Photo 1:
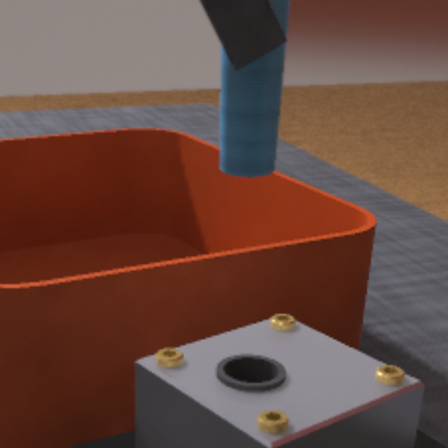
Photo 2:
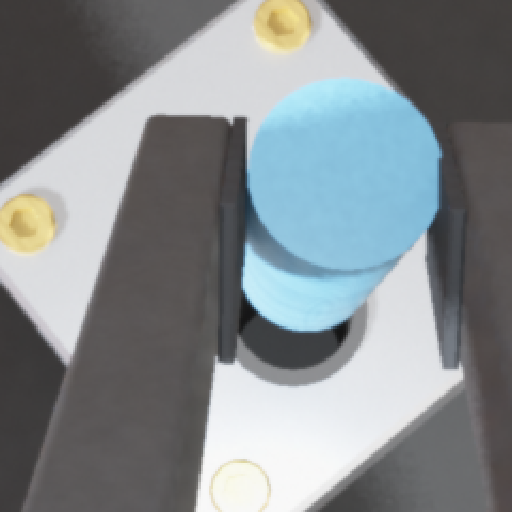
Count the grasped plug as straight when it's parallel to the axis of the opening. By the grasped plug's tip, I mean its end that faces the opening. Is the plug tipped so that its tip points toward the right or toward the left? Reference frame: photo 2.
Its tip points toward the left.

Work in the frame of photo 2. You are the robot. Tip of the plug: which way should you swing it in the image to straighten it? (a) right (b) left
a

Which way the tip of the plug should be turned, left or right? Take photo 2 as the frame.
It should be turned to the right.

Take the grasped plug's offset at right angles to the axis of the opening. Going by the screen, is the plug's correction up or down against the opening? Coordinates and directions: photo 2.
The correction is up on the screen.

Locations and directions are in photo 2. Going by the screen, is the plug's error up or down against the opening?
The error is down on the screen.
